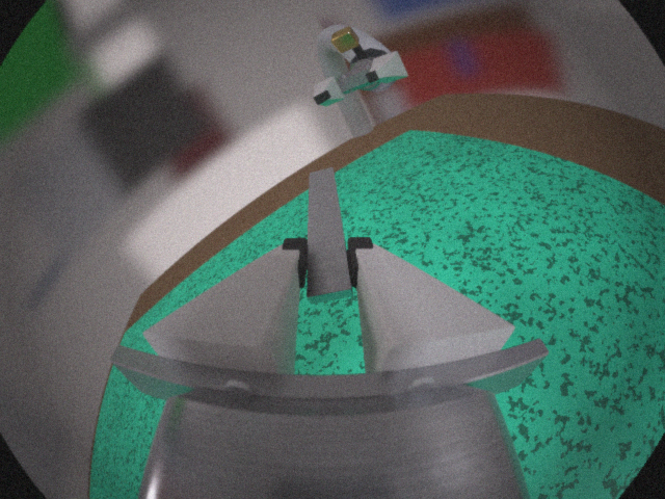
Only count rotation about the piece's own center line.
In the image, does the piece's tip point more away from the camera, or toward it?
away
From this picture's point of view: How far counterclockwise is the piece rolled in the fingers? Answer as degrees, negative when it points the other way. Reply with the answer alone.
14.3
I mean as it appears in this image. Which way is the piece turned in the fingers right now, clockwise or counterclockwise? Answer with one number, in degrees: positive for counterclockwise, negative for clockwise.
14.3
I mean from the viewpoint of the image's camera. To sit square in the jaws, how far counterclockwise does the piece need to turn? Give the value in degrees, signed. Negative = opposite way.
-14.3
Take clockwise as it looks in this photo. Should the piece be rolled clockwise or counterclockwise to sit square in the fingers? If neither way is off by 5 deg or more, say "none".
clockwise
